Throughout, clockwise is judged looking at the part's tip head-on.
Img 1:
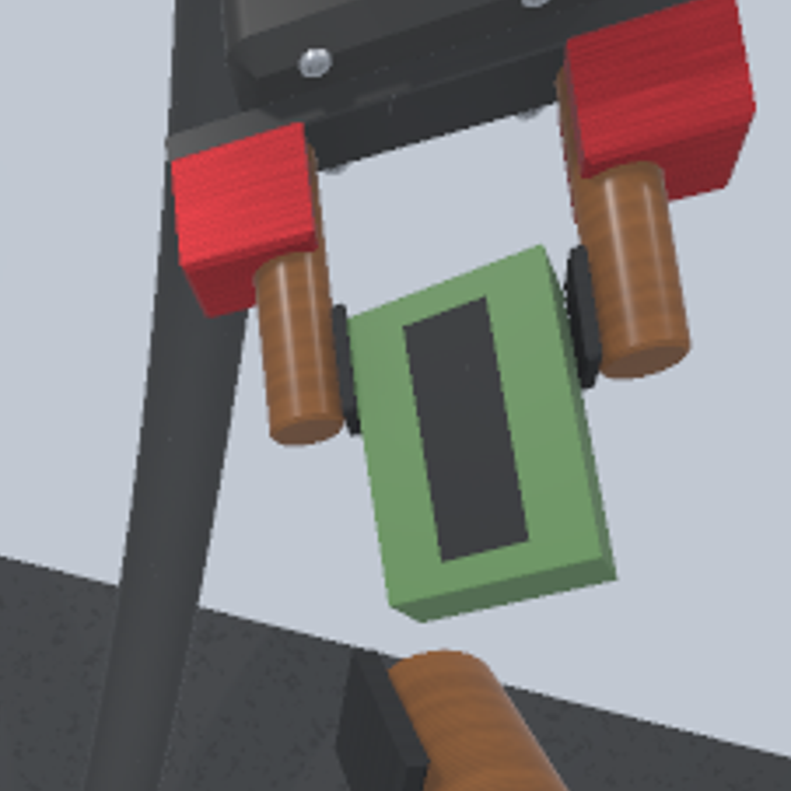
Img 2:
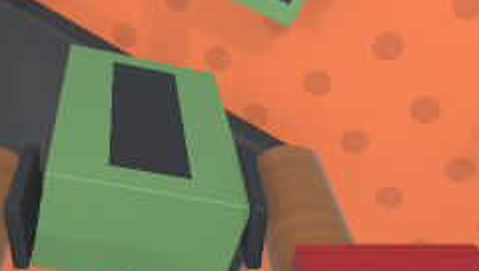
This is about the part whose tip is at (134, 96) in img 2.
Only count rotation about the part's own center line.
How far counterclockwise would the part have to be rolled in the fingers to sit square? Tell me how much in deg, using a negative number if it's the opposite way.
-13
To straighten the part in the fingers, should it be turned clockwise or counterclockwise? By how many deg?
Clockwise, 13°
